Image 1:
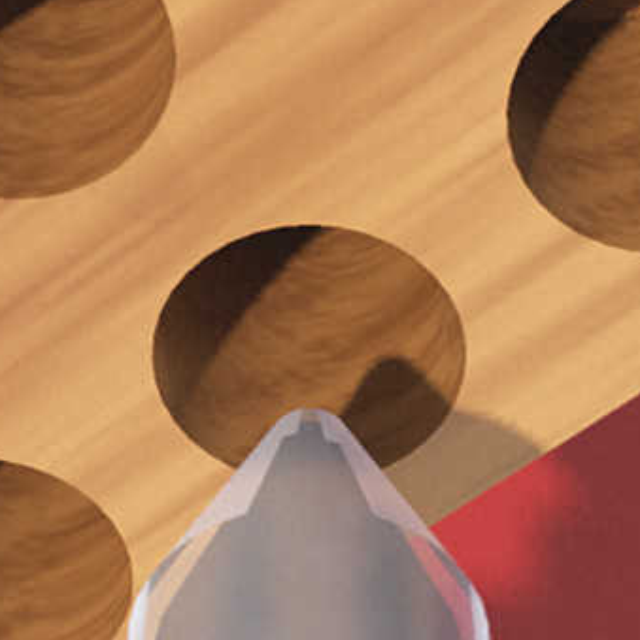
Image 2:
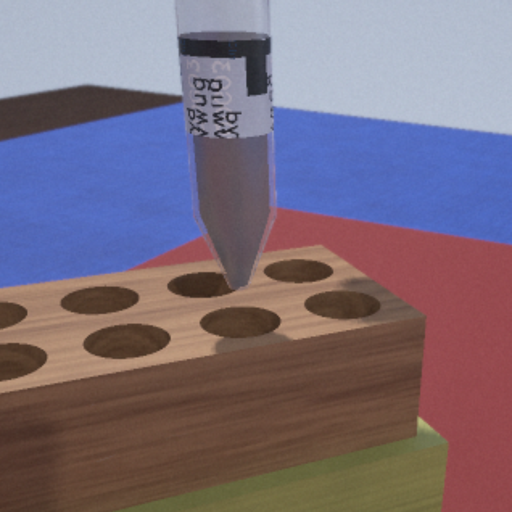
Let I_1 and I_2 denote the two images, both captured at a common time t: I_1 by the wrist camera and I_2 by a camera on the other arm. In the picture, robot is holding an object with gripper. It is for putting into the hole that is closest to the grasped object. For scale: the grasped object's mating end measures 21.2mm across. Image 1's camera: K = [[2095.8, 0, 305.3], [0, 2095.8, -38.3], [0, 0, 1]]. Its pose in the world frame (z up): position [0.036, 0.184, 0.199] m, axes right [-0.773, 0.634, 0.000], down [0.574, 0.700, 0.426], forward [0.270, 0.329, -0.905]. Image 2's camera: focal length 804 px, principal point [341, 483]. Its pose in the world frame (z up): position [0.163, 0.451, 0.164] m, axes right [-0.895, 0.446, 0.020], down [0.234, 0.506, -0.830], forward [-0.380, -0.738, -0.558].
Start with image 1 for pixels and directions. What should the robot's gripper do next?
It's lined up and straight, so push it straight in.
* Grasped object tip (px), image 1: [309, 440]
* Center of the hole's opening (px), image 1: [309, 358]
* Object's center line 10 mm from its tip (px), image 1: [309, 542]
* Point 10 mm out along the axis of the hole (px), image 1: [309, 448]
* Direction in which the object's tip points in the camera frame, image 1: [0.01, -0.43, 0.90]
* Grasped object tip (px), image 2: [239, 286]
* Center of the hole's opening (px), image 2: [240, 321]
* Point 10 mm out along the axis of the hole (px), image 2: [238, 286]
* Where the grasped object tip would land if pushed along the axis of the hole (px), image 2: [241, 320]
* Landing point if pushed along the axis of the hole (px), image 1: [309, 353]
